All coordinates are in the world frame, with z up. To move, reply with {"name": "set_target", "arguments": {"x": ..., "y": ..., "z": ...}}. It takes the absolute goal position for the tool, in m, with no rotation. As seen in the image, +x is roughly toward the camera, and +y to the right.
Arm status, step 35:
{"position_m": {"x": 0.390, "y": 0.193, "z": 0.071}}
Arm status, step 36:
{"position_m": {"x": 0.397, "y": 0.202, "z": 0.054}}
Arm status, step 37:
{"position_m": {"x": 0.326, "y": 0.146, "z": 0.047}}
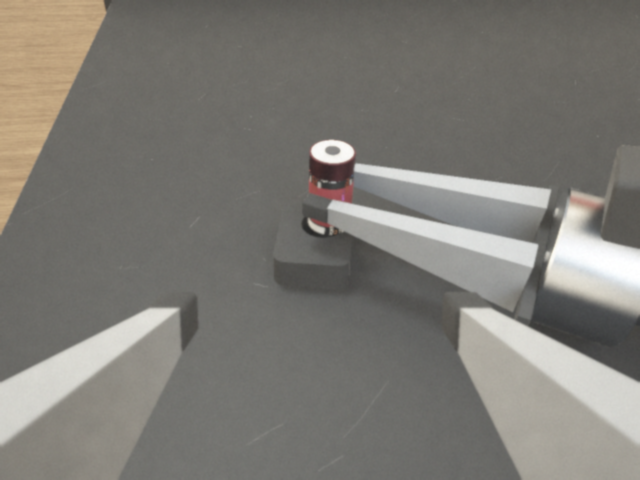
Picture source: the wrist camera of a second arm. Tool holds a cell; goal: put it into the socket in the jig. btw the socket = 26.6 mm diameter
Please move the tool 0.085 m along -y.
{"name": "set_target", "arguments": {"x": 0.326, "y": 0.061, "z": 0.047}}

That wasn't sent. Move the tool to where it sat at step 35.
{"name": "set_target", "arguments": {"x": 0.390, "y": 0.193, "z": 0.071}}

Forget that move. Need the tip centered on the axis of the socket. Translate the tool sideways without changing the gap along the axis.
{"name": "set_target", "arguments": {"x": 0.325, "y": 0.142, "z": 0.047}}
